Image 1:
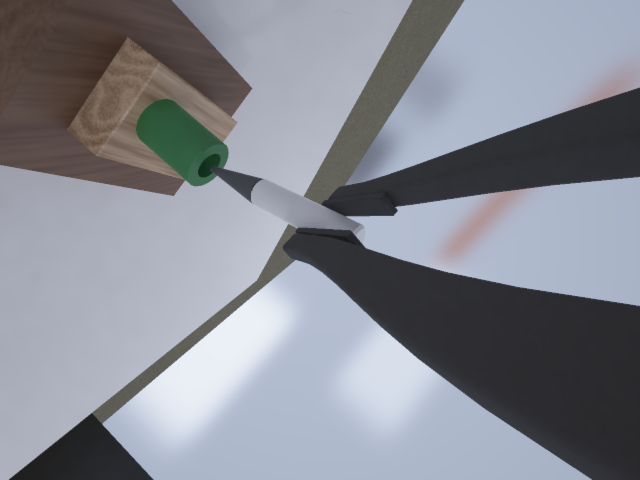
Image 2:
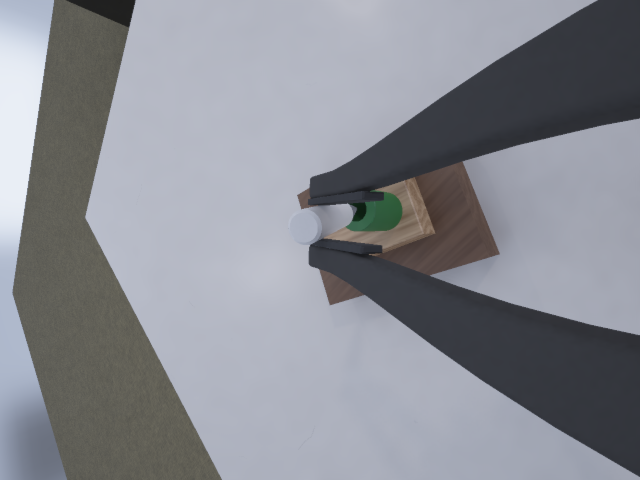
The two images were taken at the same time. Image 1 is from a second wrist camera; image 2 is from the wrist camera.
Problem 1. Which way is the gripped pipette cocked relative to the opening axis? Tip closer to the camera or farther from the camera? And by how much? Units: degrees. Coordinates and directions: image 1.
farther, 18 deg

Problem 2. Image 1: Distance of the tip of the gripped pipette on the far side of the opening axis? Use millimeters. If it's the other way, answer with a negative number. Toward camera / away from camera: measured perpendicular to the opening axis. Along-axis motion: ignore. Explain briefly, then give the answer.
Image 1: tip at (211, 168), opening at (209, 165)
Image 2: tip at (354, 209), opening at (356, 209)
Let g be the gap along the axis, d the offset away from image 1's camera, and s the offset downward in image 1
s ≈ 0.1 mm
In image 1 it looks 1.3 mm out along the axis: 0.87 g + 0.48 d = 1.3
In image 2 it looks 0.7 mm out along the axis: 0.54 g + 0.81 d + 0.23 s = 0.7
Solving: g = 1.6 mm, d = -0.3 mm
So: -0.3

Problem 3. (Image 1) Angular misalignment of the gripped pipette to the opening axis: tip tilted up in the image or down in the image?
down
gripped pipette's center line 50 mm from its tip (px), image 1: (305, 215)
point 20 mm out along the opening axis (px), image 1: (244, 195)
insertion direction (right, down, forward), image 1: [-0.75, -0.64, 0.14]
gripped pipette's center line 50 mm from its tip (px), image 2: (325, 219)
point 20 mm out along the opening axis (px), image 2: (332, 207)
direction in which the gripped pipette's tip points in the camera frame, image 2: [0.31, -0.16, 0.94]
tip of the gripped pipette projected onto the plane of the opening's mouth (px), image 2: (356, 209)
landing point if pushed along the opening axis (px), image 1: (209, 165)
